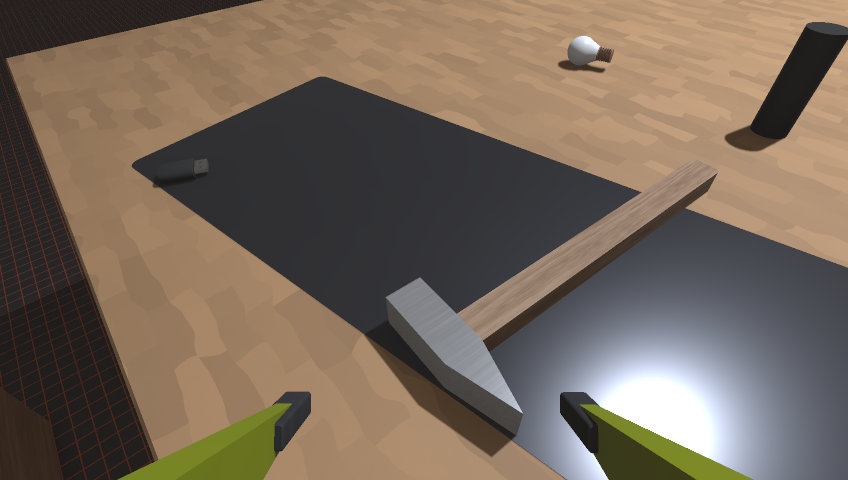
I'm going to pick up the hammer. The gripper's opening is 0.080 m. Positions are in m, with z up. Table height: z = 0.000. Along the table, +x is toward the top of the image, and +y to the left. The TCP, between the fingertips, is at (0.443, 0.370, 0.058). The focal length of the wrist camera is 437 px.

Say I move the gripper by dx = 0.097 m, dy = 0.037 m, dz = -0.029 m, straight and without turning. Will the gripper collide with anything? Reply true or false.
false
